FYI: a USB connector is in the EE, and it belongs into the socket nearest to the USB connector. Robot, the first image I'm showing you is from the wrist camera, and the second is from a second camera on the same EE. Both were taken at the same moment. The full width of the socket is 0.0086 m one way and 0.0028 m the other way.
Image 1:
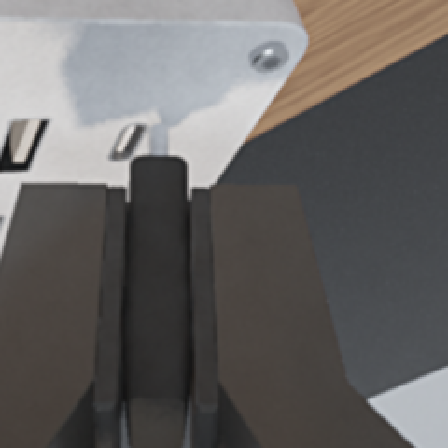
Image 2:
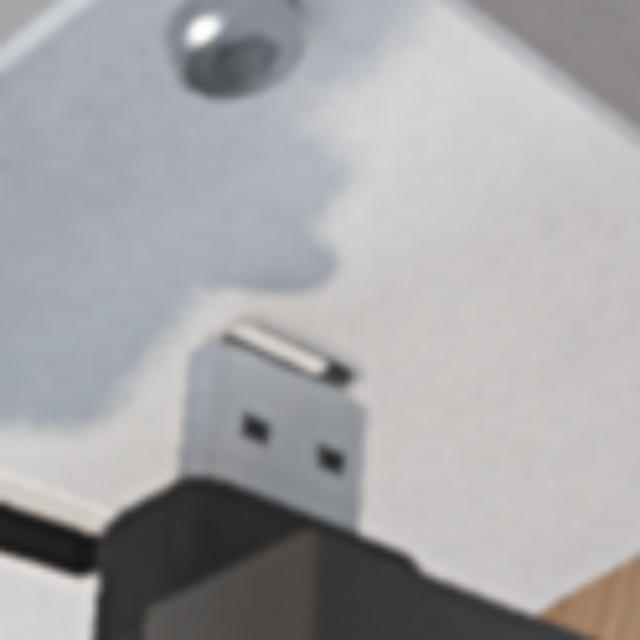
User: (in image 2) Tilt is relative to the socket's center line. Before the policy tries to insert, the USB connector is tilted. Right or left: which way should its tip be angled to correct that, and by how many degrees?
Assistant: Left, 21 degrees

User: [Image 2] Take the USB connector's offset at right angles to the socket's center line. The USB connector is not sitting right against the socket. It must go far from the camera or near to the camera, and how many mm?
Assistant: Far from the camera, by 5 mm.

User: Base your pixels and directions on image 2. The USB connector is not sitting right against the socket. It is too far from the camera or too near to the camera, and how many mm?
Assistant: Too near to the camera, by 5 mm.

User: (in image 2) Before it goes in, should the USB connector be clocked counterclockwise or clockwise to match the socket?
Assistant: clockwise

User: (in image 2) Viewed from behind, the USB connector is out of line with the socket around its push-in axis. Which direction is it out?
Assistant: Counterclockwise

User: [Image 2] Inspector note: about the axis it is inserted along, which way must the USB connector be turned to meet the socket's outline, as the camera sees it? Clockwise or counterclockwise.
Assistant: clockwise
